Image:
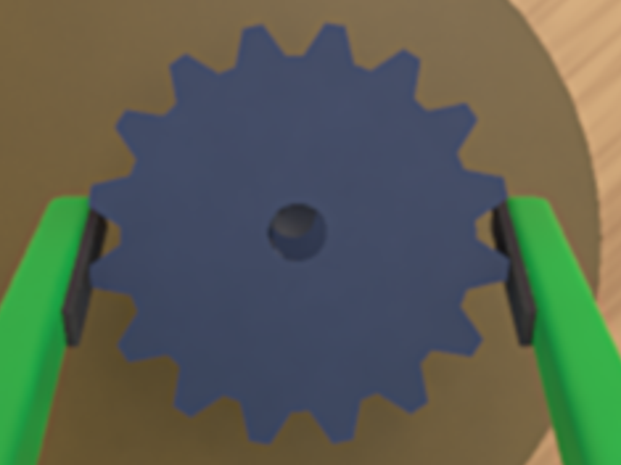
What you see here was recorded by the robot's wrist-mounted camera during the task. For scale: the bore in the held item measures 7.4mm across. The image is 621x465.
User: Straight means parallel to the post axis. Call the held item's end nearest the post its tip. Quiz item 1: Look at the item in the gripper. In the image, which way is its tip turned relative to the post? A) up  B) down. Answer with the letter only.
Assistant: B
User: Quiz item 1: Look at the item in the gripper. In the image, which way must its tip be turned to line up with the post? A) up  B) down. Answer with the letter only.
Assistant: A
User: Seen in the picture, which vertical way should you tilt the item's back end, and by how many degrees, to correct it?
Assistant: Down, 4°
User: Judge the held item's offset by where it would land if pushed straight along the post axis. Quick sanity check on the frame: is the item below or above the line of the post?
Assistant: Below
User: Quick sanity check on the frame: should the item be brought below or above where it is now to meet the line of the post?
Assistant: Above
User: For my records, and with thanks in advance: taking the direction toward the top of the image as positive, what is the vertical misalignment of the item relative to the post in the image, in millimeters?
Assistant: -2.1 mm
